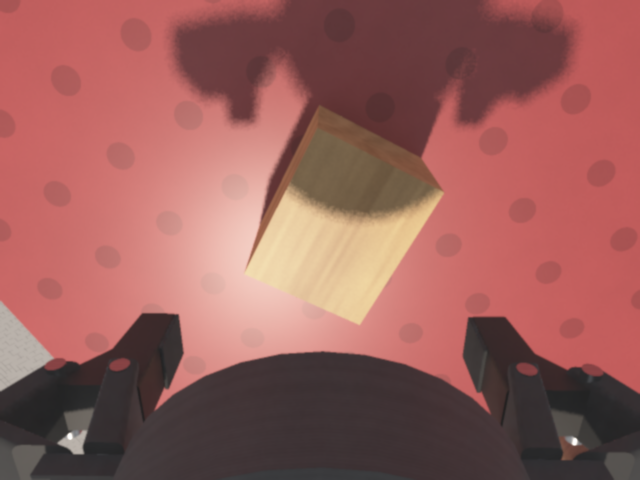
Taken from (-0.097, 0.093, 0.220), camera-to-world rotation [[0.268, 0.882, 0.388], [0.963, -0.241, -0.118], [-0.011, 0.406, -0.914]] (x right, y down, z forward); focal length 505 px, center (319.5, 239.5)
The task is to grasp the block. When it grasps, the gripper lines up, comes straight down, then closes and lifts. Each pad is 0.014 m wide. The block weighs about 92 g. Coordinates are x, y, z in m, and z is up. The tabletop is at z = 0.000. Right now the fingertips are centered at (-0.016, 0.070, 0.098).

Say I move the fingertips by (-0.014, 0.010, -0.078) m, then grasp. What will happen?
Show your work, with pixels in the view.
Open fingertips: (240, 195) and (437, 196)
Their height above the table: 0.020 m
Way in: clear.
The fingers overlap it by 0.027 m from their tips.
Width at the pads: 0.061 m
Once gripped, the pads press on it about 20° from head-on.
Weight: about 92 g
Center of mass: (338, 212), 0.007 m horizontally from the middle of where it's gripped
The pads can hold that.
Answer: It's held firmly, and lifts cleanly.
